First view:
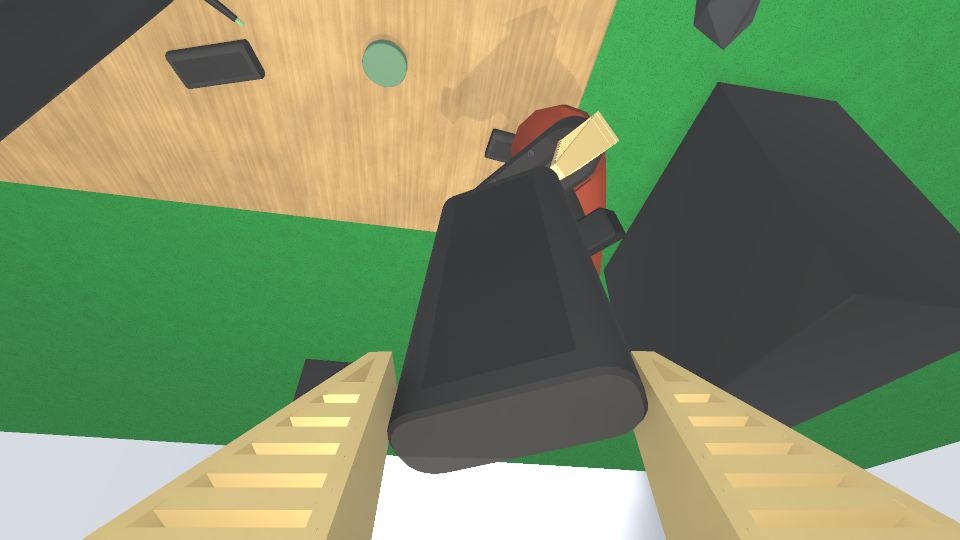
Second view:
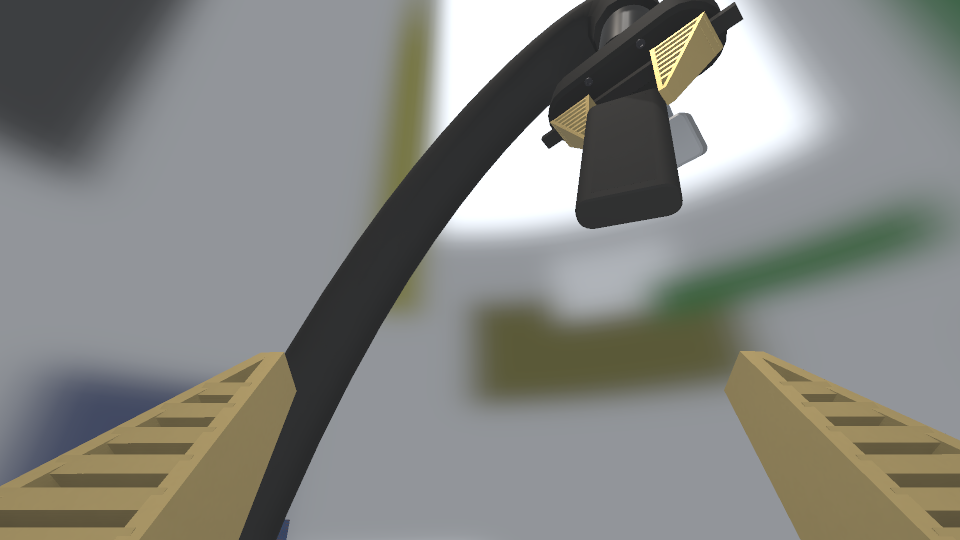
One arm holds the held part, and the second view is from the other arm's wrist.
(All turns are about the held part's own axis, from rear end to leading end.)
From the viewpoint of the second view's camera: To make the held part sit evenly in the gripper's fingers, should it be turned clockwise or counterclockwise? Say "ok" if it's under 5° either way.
Counterclockwise

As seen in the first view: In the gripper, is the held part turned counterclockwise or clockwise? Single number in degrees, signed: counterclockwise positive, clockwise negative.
20

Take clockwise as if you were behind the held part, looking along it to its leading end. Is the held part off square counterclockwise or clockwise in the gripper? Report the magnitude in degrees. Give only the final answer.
Counterclockwise, 20°

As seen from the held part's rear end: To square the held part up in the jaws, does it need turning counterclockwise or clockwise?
Clockwise
